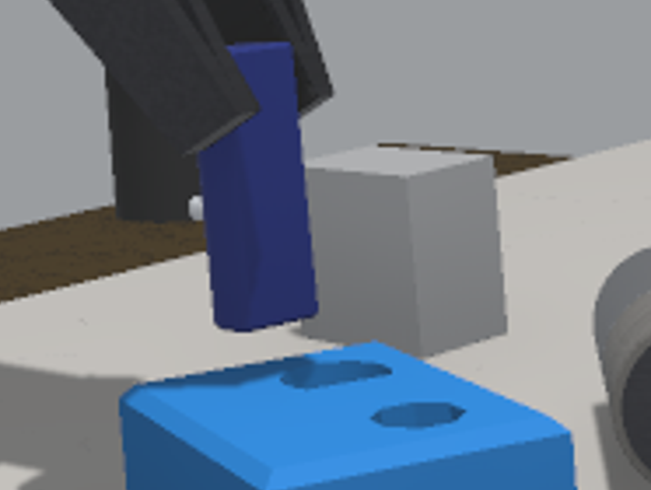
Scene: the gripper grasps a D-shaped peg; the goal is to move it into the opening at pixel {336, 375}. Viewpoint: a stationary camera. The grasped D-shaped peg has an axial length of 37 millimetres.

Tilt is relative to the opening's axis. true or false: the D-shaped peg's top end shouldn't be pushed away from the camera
true

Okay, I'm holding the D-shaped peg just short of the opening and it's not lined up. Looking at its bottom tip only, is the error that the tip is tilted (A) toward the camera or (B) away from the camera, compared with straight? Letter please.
A

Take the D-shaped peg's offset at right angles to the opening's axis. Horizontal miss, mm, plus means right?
-8.4 mm

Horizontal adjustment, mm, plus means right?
8.4 mm

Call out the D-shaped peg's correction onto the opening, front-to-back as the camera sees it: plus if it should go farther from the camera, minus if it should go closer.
-5.3 mm

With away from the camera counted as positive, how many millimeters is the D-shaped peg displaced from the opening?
5.3 mm

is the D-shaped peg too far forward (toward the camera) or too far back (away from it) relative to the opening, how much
too far back, 5.3 mm
